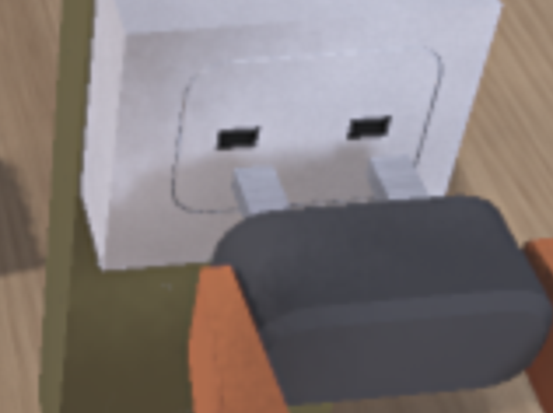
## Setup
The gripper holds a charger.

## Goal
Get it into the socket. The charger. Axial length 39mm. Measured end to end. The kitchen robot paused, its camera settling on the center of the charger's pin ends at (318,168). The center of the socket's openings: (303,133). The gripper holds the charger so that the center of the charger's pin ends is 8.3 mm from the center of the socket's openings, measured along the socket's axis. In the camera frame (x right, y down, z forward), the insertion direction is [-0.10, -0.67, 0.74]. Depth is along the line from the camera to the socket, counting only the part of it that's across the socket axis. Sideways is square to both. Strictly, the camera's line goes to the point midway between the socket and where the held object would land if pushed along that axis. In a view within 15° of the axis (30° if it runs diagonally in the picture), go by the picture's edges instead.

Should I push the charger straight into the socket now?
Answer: Yes. It's lined up and straight, so slide it straight in.
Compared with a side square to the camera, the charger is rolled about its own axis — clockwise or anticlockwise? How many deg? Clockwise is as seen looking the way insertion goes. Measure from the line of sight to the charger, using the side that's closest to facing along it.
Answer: 25° clockwise
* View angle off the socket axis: 46°
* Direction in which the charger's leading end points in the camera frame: [-0.10, -0.67, 0.74]
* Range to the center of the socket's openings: 25.7 cm
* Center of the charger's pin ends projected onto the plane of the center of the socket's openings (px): (303,133)
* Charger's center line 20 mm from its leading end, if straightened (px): (358,258)
